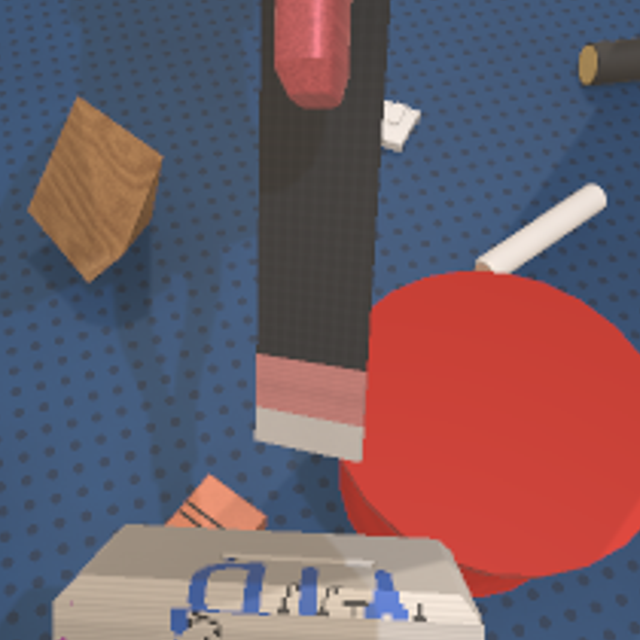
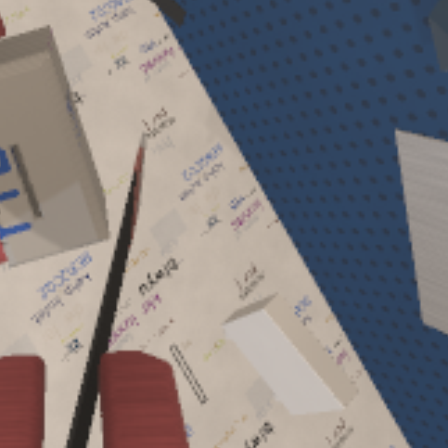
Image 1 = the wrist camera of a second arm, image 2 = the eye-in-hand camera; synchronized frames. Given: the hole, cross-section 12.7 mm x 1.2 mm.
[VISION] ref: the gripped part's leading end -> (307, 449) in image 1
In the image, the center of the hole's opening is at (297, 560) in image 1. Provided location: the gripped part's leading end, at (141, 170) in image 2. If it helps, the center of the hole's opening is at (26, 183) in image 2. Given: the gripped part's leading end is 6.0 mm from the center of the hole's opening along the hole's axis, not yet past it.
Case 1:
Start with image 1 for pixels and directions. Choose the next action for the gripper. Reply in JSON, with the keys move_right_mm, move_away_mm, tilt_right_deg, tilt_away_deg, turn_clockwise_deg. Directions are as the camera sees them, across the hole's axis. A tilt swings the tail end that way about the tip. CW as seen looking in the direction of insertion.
{"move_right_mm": -0.6, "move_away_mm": -17.4, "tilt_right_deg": 0, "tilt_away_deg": 14, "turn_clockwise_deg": -20}

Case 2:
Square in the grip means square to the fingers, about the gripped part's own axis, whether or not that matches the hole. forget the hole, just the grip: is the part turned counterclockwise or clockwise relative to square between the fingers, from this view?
clockwise

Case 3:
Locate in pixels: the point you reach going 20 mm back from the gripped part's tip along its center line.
(313, 265)

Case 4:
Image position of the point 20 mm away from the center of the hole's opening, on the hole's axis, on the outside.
(304, 325)

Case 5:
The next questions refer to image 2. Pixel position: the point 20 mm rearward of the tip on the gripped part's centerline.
(120, 261)

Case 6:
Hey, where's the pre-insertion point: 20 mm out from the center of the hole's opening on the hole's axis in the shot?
(18, 260)

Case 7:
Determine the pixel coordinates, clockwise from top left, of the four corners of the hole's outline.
(9, 147), (17, 145), (42, 217), (35, 219)

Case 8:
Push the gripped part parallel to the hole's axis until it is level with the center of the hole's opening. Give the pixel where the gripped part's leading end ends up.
(136, 151)

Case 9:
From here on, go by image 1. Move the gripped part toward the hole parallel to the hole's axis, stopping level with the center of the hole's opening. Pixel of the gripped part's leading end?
(305, 504)

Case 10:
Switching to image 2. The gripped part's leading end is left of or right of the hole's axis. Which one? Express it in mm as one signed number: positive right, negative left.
17.0

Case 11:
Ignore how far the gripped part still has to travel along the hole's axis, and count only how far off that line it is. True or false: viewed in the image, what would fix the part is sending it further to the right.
False
